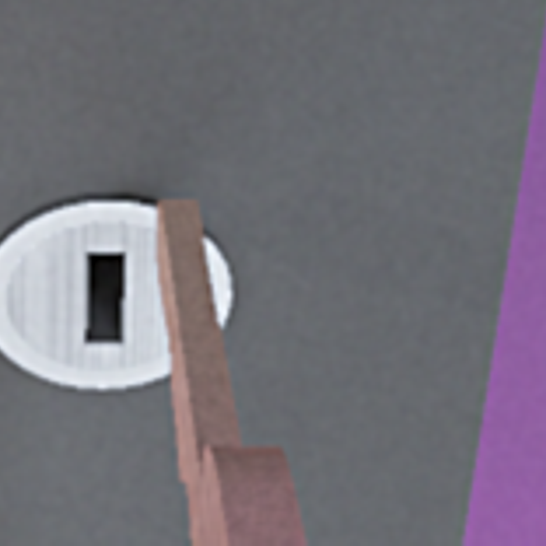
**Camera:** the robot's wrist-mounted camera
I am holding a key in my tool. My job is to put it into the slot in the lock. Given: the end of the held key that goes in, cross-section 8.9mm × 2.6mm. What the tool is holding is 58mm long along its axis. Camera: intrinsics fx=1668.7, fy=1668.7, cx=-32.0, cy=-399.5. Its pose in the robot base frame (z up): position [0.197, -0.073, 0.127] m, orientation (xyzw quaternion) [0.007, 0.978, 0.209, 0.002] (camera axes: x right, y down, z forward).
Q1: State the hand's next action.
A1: Swing the key's rear end 7.8 deg away from the camera, pivoting on its tip. Shift the key 5.5 mm left and 8.3 mm away from the camera. Then push it straight in.

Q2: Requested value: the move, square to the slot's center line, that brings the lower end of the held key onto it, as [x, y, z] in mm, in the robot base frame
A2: [4.5, 8.8, 0.0]

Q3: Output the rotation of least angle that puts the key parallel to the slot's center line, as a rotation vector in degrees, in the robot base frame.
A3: [-8, -1, 0]

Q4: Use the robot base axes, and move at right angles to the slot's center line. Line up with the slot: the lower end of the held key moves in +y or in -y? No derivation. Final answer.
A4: +y

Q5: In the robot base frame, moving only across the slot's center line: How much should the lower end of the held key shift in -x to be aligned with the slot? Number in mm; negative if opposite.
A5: -4.5
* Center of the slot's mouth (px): [105, 297]
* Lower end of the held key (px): [173, 227]
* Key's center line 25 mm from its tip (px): [216, 510]
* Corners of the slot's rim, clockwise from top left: [86, 251], [126, 250], [123, 343], [84, 343]
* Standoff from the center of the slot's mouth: 2.0 mm
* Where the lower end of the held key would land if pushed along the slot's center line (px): [170, 206]
